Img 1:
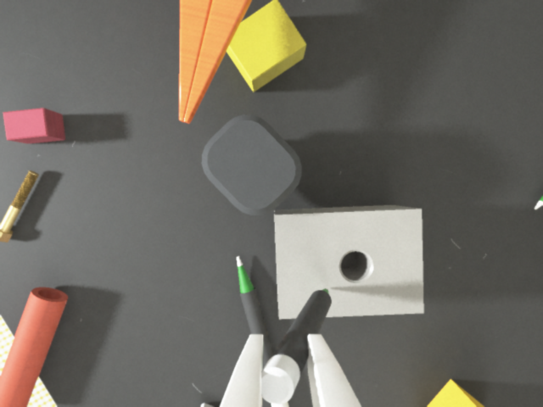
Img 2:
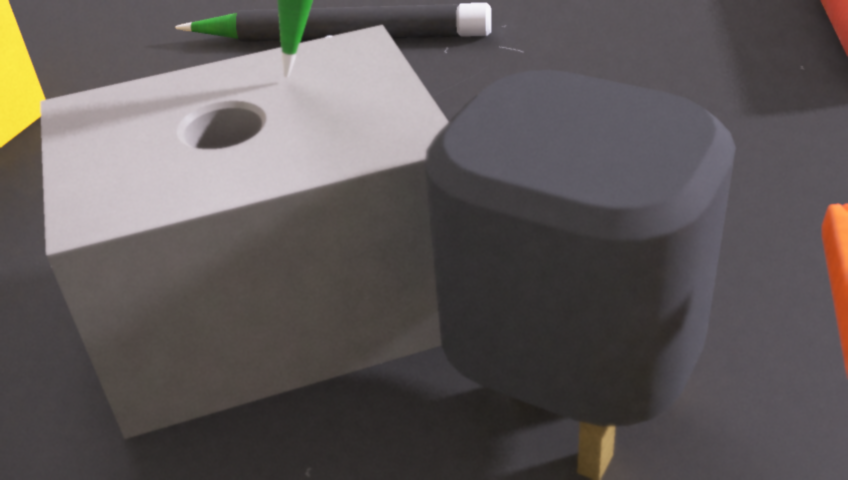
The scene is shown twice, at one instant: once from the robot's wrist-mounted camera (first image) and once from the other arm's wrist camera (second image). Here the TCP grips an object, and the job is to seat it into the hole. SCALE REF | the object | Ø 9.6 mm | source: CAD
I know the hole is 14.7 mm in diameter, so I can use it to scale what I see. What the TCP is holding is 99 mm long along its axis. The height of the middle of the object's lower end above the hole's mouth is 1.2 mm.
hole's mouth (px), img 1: [356, 266]
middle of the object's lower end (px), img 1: [327, 288]
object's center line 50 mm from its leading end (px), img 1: [308, 323]
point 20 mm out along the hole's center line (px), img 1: [365, 275]
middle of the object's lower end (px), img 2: [286, 76]
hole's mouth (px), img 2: [221, 124]
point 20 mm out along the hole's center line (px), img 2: [197, 26]
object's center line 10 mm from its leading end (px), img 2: [291, 28]
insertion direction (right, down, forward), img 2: [0.08, 0.77, 0.63]
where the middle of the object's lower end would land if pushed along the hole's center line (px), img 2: [287, 81]
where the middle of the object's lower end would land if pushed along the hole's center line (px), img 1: [326, 288]

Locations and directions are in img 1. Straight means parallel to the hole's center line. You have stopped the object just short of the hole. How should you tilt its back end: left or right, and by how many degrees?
Right, 16°

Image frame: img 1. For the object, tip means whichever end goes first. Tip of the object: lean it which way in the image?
Left

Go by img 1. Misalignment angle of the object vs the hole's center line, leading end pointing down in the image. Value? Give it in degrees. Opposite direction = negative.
-1

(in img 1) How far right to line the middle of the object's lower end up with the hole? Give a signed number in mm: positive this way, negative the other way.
+14.2

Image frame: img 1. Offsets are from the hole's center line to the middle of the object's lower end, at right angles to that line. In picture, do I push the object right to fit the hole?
Yes

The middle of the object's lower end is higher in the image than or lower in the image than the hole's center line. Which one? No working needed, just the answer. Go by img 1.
lower

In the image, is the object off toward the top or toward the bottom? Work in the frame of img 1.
Bottom
